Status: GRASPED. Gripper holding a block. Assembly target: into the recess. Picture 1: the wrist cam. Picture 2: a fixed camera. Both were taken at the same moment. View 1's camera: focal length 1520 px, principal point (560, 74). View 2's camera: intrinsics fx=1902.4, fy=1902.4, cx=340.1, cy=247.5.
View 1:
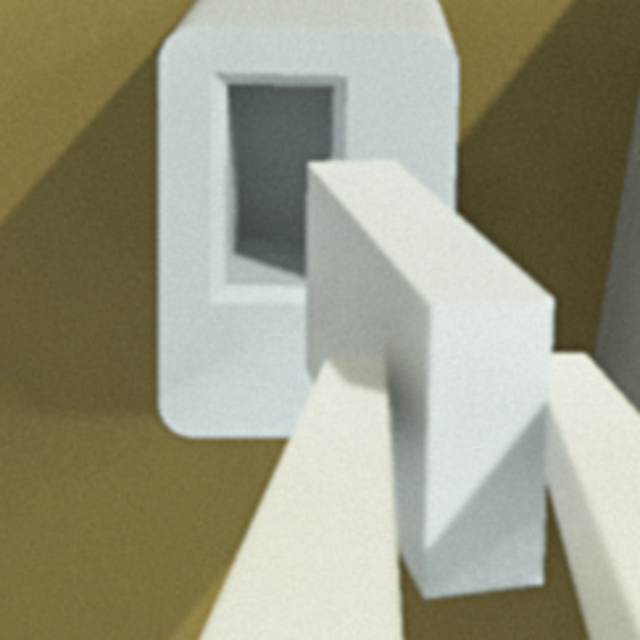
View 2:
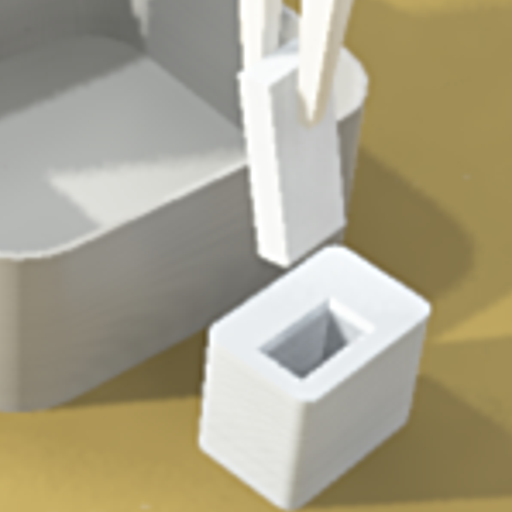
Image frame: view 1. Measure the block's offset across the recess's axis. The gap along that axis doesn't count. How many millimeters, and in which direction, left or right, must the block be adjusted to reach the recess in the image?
10.8 mm, left
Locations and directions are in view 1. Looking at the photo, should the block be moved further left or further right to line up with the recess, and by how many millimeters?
Further left, 10.8 mm
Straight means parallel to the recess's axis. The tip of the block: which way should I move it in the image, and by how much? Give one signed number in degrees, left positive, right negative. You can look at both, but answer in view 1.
-11°
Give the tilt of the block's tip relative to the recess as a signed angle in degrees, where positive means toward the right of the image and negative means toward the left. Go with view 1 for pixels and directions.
-11°
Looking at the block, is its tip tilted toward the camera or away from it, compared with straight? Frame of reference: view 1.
away
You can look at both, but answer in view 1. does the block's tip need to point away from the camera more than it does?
no
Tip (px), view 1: (349, 263)
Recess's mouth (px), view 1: (278, 190)
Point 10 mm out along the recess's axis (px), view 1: (274, 208)
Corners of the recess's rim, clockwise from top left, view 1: (225, 86), (333, 88), (329, 291), (223, 290)
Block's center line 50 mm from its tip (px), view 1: (449, 396)
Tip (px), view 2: (302, 239)
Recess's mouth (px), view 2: (316, 338)
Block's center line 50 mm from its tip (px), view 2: (289, 100)
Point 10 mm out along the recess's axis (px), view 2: (320, 315)
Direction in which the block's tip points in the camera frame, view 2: [0.07, 0.81, 0.59]
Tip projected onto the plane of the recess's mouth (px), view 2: (291, 320)
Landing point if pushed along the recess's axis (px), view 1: (351, 192)
